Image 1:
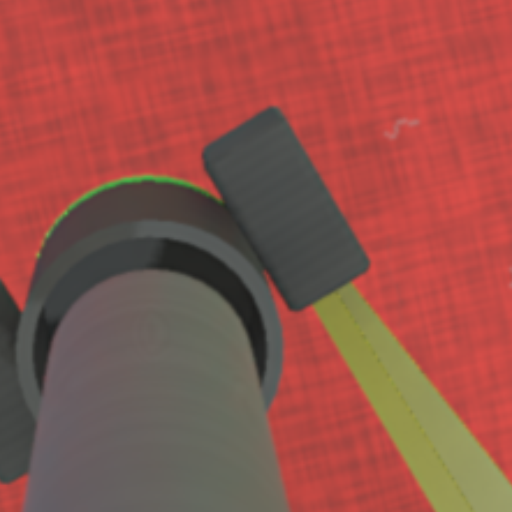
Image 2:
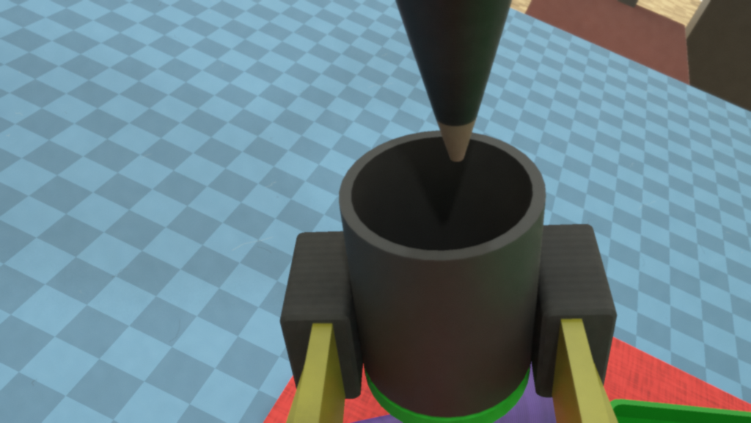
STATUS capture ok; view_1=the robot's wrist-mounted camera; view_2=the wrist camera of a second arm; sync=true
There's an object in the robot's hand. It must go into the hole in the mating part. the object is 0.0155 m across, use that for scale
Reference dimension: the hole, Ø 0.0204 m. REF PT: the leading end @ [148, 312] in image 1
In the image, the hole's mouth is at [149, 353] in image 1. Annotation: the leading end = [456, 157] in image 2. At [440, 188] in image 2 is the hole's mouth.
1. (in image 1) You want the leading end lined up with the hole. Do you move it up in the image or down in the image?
Down

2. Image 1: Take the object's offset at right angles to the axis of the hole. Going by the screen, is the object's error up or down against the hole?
The error is up on the screen.

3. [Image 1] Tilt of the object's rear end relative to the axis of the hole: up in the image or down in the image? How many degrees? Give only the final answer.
0°
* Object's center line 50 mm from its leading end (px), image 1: [152, 457]
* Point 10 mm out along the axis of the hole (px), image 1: [150, 377]
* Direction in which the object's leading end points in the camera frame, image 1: [0.07, -0.29, 0.95]
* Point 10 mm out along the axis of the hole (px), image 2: [438, 113]
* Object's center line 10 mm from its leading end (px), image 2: [455, 81]
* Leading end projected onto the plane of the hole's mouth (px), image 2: [457, 169]
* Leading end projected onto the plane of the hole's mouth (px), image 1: [148, 308]

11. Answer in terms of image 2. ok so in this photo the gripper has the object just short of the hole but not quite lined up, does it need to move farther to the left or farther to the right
farther to the left

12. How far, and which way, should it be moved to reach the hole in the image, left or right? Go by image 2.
1.9 mm left
